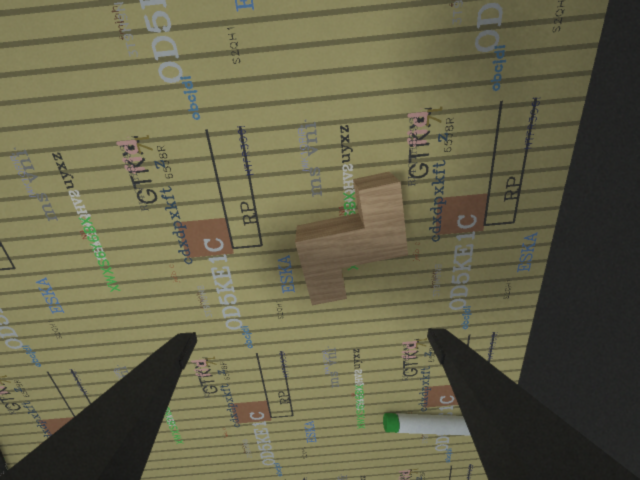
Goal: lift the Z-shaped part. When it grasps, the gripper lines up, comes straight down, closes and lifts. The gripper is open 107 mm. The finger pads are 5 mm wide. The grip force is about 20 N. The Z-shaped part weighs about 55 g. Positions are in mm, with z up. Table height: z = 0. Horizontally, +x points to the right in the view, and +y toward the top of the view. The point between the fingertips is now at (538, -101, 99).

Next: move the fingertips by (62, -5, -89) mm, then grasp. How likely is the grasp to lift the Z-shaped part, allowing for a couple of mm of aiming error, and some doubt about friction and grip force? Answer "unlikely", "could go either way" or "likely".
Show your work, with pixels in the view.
Open fingertips: (324, 255) and (469, 253)
Their height above the table: 10 mm
Way in: a finger hits the Z-shaped part at (325, 271).
Answer: unlikely
